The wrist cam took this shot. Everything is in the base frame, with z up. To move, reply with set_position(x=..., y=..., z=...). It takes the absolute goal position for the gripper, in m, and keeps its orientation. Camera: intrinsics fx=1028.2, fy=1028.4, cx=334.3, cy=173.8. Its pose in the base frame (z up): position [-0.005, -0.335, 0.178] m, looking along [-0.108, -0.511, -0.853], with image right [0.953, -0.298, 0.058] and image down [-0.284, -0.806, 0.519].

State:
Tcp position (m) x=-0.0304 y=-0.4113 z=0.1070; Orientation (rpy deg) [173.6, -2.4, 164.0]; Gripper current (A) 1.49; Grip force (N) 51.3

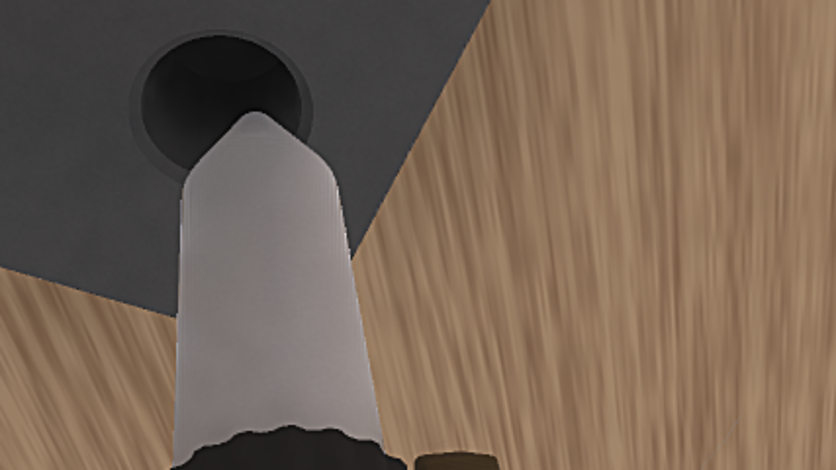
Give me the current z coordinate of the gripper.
0.1070
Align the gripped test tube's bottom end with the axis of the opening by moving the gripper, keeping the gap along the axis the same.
set_position(x=-0.0350, y=-0.4087, z=0.1070)
